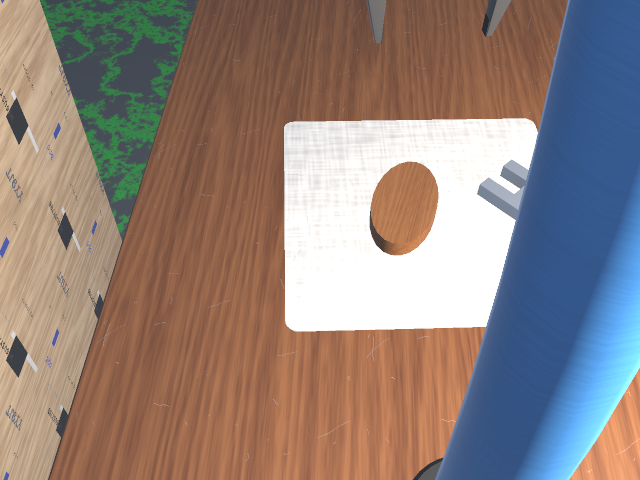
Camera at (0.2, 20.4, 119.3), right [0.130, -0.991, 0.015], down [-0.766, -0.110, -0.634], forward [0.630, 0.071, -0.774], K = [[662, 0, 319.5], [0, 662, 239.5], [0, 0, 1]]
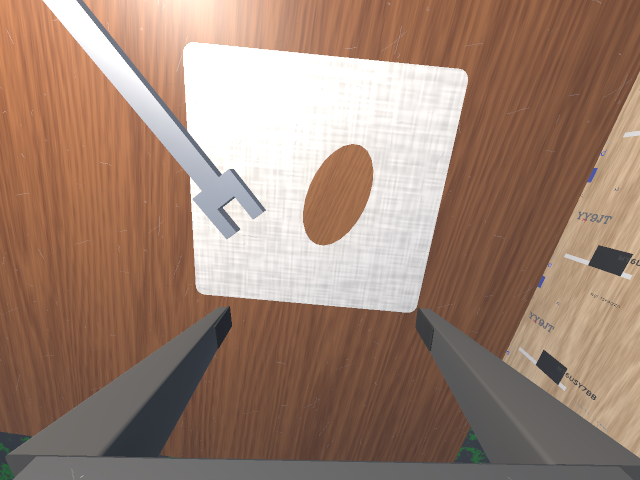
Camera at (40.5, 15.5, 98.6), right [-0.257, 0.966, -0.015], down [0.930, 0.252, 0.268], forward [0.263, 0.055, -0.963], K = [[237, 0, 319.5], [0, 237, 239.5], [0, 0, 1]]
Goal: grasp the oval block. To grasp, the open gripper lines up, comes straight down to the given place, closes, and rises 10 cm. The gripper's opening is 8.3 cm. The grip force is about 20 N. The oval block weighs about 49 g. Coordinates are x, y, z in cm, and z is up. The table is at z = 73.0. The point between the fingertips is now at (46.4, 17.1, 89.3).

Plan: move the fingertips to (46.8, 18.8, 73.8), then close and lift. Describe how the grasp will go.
A finger catches its edge, and pushes it aside.
